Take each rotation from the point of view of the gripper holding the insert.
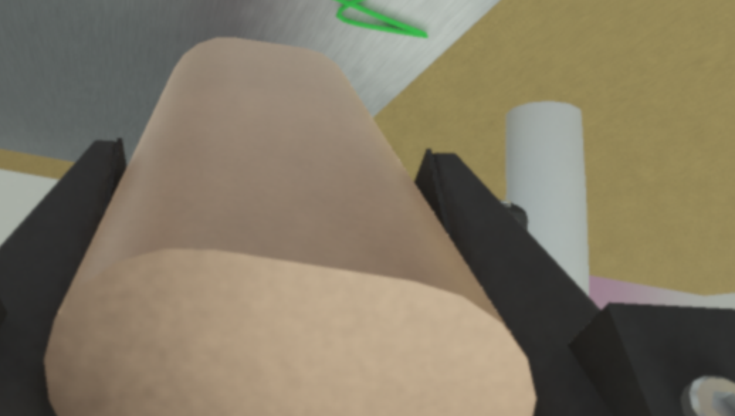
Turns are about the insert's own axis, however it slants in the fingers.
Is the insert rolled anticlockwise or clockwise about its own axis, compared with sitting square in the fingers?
clockwise
